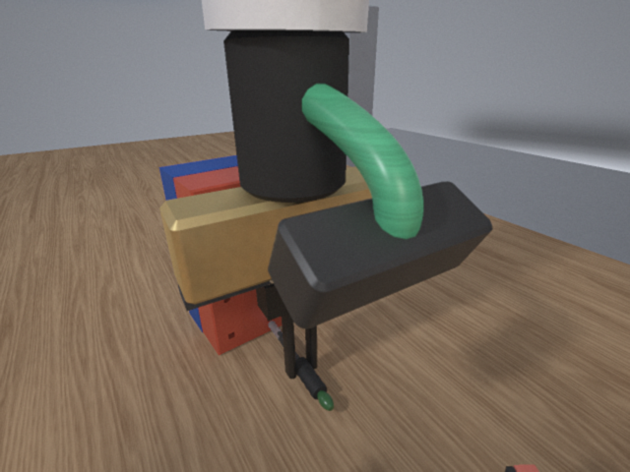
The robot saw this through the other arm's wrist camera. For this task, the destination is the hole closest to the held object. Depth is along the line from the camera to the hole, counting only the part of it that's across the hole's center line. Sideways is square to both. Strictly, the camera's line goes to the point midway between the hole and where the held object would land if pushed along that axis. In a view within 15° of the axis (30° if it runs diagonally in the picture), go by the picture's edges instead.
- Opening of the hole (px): (270, 318)
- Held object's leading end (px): (271, 323)
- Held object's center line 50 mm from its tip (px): (306, 373)
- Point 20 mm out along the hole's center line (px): (285, 334)
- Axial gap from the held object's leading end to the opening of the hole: 1.7 mm
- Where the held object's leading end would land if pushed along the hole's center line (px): (270, 322)
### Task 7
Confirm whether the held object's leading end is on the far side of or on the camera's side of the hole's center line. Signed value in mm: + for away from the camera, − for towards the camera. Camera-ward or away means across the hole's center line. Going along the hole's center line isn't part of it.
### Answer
3.0
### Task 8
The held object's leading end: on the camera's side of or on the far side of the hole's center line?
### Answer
Far side
